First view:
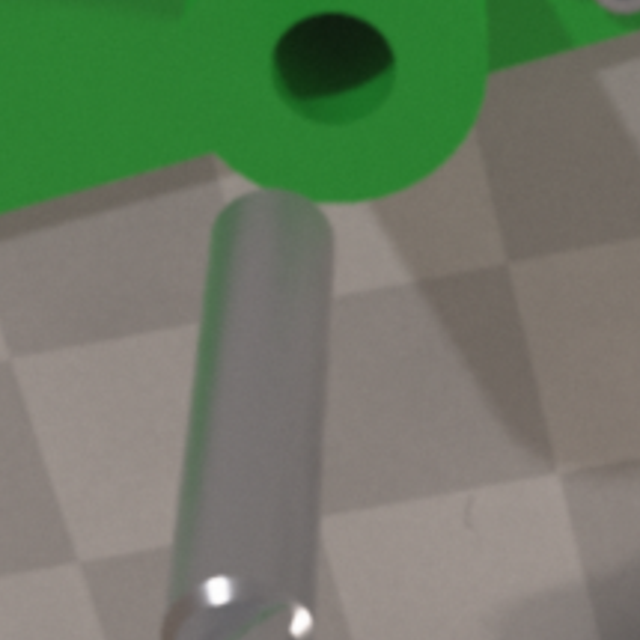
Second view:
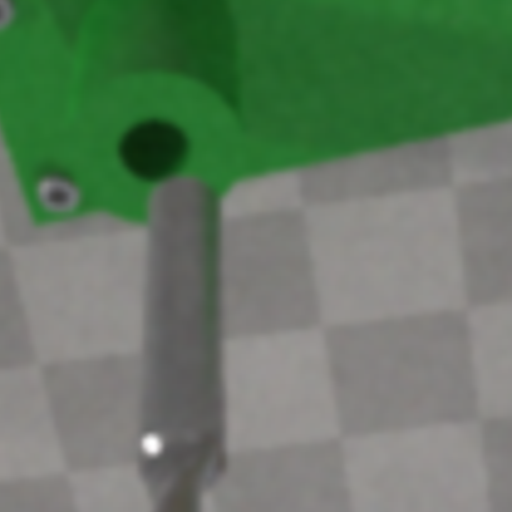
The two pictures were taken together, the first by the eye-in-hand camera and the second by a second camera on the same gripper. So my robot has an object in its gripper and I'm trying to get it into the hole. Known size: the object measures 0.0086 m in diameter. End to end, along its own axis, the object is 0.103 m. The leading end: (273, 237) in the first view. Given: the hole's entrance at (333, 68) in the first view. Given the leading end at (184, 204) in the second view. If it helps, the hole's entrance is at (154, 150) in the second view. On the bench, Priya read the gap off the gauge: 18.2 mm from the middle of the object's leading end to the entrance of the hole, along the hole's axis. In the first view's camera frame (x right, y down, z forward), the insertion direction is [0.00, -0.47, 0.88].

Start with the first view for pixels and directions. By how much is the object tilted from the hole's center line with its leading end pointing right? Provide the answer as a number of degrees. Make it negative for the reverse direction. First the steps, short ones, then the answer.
Leading end at (273, 237)
30 mm back along its center line: (251, 484)
If it were straight, that would be at (251, 484)
The difference has a component of 0.0 px left
At about 16.67 px/mm, that's 0.0 / 16.67 = 0.0 mm
Its rear end leans asin(0.0 / 30) = 0° that way
So: 0

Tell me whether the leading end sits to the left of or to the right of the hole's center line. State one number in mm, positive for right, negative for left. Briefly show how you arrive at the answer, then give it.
Leading end at (273, 237), hole at (333, 68)
Gap along the axis ≈ 18.2 mm
Pushed straight in, it lands at (283, 116)
Its miss has a component of 45.5 px left
Scale that way ≈ 13.62 px/mm
Offset = 45.5 / 13.62 = 3.3 mm
So: -3.3

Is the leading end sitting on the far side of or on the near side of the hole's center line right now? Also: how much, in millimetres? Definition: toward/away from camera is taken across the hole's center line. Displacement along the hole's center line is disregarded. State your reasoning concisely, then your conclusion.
The first view: leading end at (273, 237), hole at (333, 68)
The second view: leading end at (184, 204), hole at (154, 150)
Let g be the gap along the axis, d the offset away from the first view's camera, and s the offset to the right in the first view
s ≈ -3.3 mm
In the first view it looks 11.8 mm out along the axis: 0.45 g + 0.89 d + 0.01 s = 11.8
In the second view it looks 6.1 mm out along the axis: 0.52 g - 0.85 d - 0.08 s = 6.1
Solving: g = 18.0 mm, d = 4.2 mm
So: Far side, 4.2 mm

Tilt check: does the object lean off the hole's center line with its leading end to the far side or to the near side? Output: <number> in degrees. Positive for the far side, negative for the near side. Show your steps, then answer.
Leading end at (273, 237)
30 mm back along its center line: (251, 484)
If it were straight, that would be at (251, 484)
The difference has a component of 0.0 px to the near side
At about 13.84 px/mm, that's 0.0 / 13.84 = 0.0 mm
Its rear end leans asin(0.0 / 30) = 0° that way
So: 0
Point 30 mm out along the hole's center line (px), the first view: (320, 275)
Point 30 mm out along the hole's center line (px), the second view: (149, 289)
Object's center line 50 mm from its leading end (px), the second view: (181, 496)
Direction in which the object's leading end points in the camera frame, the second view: [0.00, -0.50, 0.87]
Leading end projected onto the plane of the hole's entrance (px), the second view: (185, 125)
